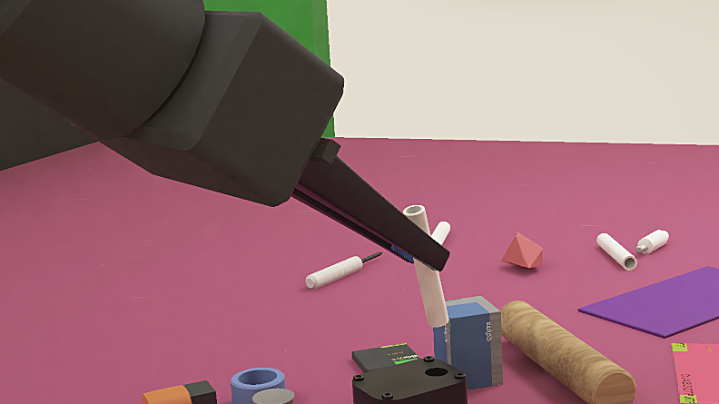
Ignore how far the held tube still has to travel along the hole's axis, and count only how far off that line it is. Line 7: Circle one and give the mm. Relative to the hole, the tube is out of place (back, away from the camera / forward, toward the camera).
Back, away from the camera, 2.7 mm
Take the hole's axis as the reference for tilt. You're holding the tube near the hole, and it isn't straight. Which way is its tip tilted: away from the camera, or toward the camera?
away
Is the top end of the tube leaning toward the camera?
Yes
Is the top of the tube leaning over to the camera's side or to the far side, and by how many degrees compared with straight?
To the camera's side, 12 degrees.
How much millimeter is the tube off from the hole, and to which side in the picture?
2.1 mm to the right
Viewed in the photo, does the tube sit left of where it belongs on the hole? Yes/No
No
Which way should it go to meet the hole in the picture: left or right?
Left
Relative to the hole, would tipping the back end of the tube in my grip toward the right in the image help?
Yes
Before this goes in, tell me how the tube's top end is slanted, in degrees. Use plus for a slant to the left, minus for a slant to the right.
+9°
